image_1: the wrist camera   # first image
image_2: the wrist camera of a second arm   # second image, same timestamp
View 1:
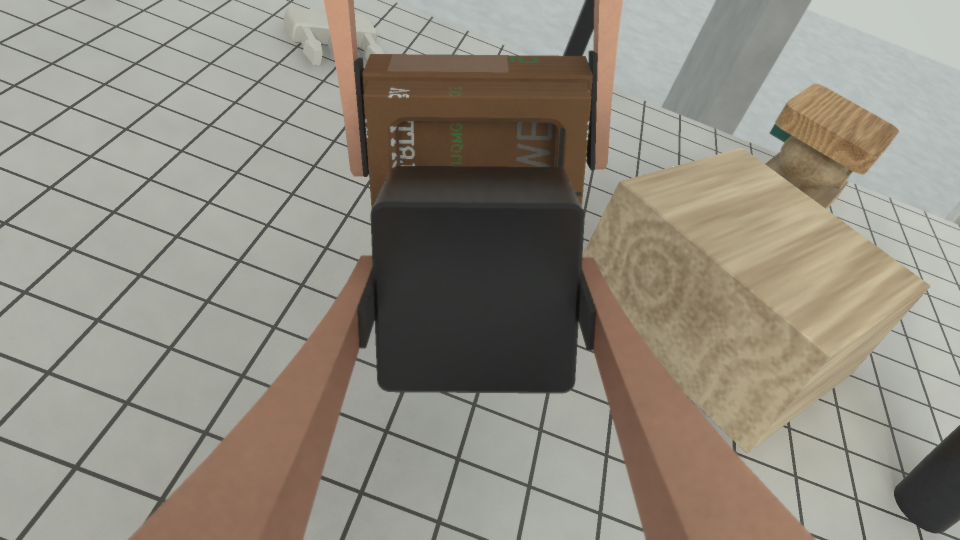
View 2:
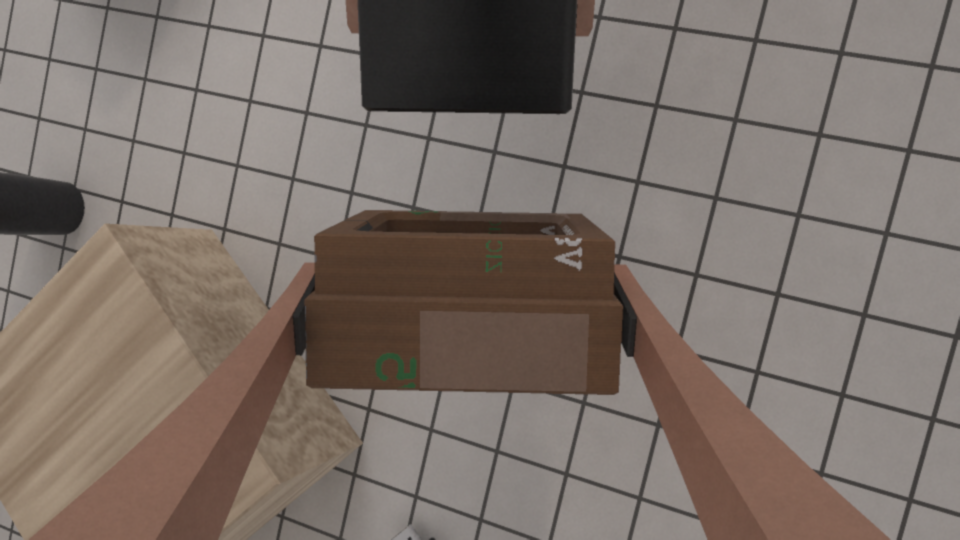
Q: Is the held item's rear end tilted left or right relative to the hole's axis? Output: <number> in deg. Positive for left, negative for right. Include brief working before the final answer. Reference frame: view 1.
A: Leading end at [477, 251]
20 mm back along its center line: [477, 284]
If it were straight, that would be at [476, 302]
The difference has a component of 0.0 px right
At about 5.13 px/mm, that's 0.0 / 5.13 = 0.0 mm
Its rear end leans asin(0.0 / 20) = 0° that way
Answer: 0

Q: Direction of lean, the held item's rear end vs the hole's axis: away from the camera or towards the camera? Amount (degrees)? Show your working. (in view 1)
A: If it were straight, the held item would be seen about 30° from end-on
It's seen about 19° from end-on
Its rear end leans 30 - 19 = 11° towards the camera, so its leading end points away from the camera
Answer: 11 degrees towards
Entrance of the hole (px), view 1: [476, 198]
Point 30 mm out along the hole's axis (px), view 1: [475, 262]
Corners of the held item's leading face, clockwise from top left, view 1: [391, 168], [564, 170], [556, 327], [396, 326]
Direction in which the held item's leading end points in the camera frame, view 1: [0.00, -0.35, 0.94]
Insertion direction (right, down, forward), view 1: [0.00, -0.53, 0.85]
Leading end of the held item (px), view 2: [469, 98]
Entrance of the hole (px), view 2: [469, 222]
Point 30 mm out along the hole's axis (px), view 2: [471, 71]
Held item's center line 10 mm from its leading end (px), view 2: [470, 46]
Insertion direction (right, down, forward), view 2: [-0.02, 0.99, 0.16]
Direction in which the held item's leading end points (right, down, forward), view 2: [-0.01, 0.94, 0.35]
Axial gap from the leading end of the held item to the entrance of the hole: 24.8 mm
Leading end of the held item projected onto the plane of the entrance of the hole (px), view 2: [468, 221]
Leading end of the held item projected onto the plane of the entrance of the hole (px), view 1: [477, 199]
